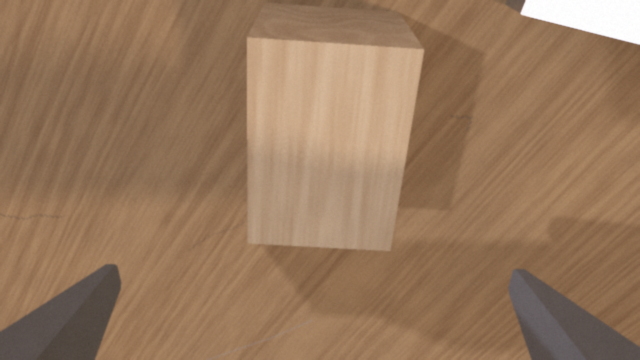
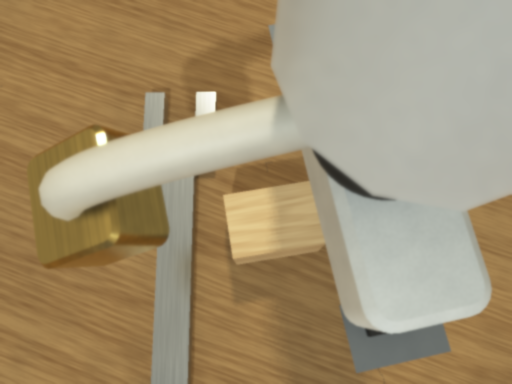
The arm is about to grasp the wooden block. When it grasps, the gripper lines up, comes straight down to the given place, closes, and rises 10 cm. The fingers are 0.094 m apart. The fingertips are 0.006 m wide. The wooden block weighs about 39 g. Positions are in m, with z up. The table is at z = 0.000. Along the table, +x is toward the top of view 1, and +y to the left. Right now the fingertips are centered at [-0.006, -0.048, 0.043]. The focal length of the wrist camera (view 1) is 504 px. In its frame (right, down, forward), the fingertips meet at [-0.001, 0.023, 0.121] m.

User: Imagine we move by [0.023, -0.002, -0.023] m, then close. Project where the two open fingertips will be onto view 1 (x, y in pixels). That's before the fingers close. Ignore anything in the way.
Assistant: [139, 146] and [503, 150]

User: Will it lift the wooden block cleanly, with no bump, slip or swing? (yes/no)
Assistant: yes

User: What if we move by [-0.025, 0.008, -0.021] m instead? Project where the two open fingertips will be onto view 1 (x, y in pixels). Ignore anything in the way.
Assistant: [133, 292] and [445, 295]

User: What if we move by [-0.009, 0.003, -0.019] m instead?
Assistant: [137, 255] and [470, 258]
